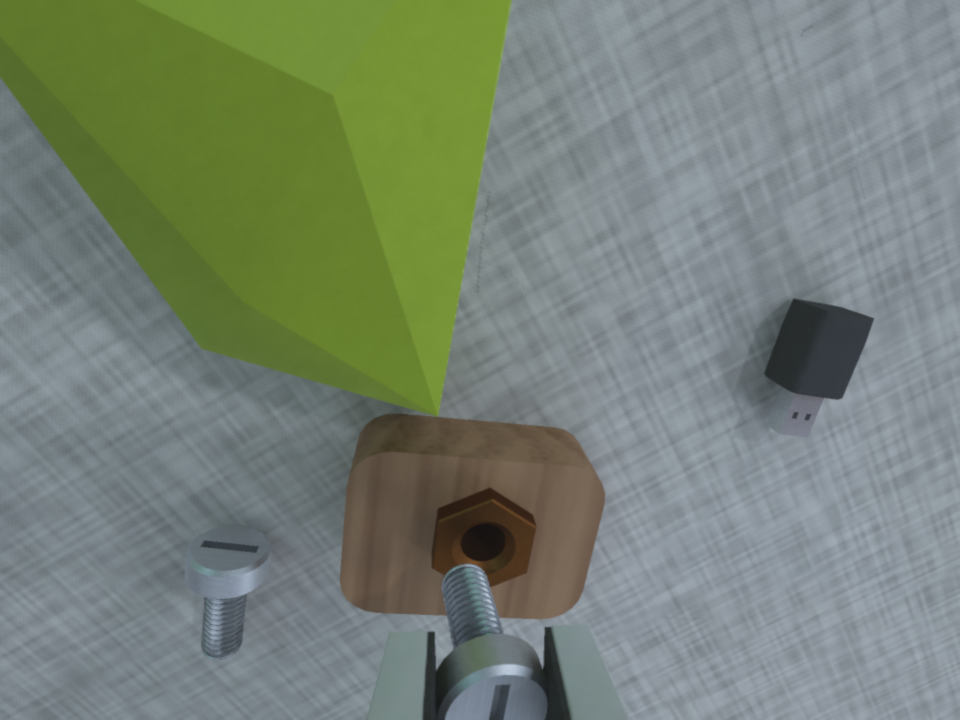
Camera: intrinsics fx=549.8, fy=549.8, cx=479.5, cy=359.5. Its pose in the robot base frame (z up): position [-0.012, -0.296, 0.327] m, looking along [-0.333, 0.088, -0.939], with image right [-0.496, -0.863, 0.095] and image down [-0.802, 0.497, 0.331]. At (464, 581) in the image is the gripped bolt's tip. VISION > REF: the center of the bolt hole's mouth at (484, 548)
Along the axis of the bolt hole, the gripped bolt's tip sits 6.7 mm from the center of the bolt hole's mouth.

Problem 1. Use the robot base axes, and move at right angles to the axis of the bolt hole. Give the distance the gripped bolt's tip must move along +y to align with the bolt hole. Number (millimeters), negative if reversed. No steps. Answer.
-5.7
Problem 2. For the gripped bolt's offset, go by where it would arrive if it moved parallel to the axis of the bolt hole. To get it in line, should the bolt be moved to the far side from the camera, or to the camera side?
To the camera side, 2.4 mm.
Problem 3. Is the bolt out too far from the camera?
Yes
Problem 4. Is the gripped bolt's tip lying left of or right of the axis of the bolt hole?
Left
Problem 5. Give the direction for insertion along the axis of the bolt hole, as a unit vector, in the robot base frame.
[0.00, 0.00, -1.00]
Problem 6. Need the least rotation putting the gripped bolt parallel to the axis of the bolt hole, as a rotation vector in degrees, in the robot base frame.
[-5, 2, 0]
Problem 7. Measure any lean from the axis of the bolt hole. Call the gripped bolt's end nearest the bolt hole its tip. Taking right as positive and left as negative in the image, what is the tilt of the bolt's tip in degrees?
-5.8°
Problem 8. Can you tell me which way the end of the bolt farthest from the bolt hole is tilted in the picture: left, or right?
Right
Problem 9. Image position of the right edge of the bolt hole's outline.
(506, 545)
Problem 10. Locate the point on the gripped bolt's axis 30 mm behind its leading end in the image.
(495, 708)
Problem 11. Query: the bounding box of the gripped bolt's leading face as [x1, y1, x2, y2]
[441, 562, 485, 599]
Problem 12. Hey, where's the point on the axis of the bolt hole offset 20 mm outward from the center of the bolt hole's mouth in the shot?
(494, 617)
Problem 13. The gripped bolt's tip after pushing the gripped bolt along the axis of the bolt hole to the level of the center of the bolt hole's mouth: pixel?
(462, 560)
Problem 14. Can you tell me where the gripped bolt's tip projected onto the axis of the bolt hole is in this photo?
(487, 569)
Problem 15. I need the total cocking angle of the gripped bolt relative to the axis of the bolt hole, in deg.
5.8°
